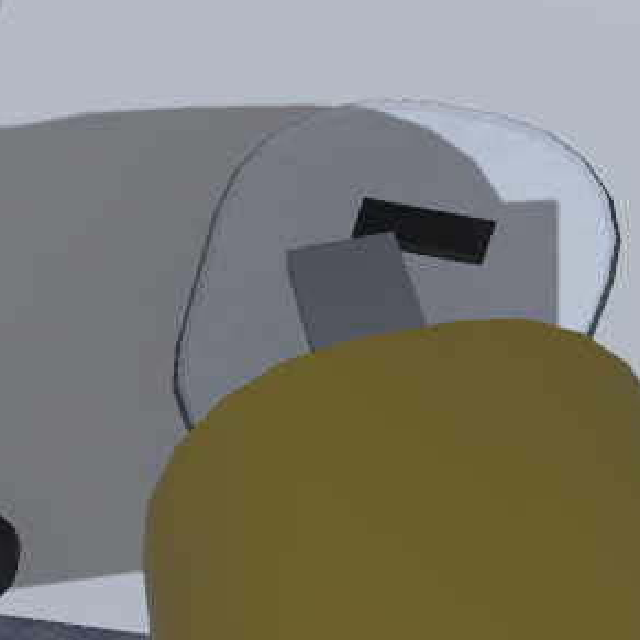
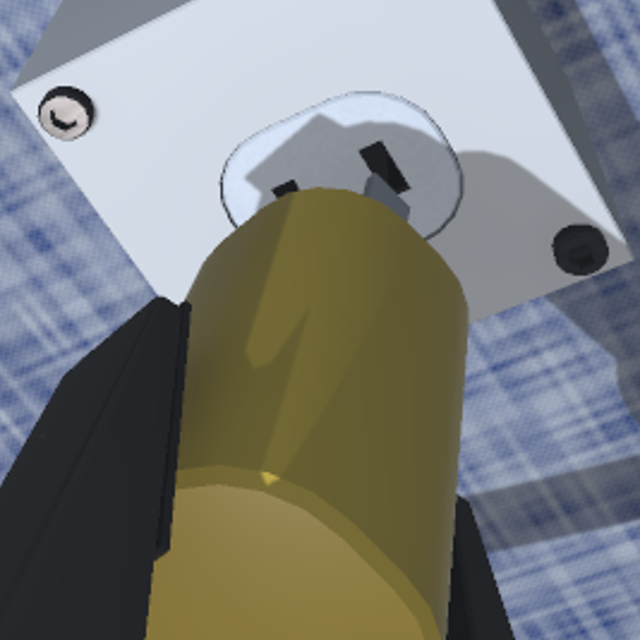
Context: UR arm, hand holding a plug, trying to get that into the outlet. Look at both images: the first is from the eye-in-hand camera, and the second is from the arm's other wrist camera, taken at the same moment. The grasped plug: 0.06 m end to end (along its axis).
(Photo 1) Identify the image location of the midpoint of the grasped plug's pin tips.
(344, 336)

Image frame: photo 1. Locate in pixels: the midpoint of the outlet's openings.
(395, 315)

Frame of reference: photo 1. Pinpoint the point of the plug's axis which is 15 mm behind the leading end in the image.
(397, 507)

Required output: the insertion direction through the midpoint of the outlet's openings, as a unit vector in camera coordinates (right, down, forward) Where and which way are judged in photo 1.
[-0.10, -0.44, 0.89]

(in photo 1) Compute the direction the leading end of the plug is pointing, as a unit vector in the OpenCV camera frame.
[-0.27, -0.40, 0.88]

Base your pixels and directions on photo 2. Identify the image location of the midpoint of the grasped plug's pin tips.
(353, 220)

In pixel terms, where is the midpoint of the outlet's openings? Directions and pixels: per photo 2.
(340, 188)

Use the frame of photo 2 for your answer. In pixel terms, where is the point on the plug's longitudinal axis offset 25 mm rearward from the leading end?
(318, 346)

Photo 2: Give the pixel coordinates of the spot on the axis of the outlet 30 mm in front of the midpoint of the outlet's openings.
(337, 362)

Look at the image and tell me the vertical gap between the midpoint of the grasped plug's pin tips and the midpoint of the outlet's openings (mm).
2.7

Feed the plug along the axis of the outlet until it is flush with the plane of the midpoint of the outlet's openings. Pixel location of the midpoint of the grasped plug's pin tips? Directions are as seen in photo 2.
(353, 207)

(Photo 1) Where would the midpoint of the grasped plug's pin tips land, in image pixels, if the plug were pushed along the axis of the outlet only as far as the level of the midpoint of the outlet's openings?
(343, 307)

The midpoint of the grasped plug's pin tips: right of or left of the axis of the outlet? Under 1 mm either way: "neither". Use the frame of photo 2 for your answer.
Right

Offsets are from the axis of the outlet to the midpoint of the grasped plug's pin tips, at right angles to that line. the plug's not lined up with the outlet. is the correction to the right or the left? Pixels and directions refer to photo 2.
to the left

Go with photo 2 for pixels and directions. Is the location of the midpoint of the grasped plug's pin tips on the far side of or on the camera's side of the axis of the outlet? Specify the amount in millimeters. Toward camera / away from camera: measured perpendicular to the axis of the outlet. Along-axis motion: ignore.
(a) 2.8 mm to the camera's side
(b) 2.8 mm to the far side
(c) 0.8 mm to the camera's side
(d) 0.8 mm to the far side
b

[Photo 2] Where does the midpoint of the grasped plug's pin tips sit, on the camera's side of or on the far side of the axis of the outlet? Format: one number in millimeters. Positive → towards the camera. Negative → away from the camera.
-2.8

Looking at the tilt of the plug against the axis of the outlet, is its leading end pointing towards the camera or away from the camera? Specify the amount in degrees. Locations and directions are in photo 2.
5° away

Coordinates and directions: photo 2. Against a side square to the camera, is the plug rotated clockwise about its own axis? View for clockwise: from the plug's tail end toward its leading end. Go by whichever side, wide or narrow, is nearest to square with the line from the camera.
Yes

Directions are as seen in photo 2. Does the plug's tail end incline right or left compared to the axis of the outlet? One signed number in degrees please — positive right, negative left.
-8

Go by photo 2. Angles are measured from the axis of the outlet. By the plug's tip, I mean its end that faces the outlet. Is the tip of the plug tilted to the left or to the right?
The tip is tilted to the right.

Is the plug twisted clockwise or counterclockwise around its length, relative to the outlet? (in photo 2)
Counterclockwise

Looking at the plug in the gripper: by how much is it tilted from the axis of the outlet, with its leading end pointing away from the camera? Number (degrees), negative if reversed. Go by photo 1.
2

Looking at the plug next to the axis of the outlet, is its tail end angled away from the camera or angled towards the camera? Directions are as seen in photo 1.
Towards
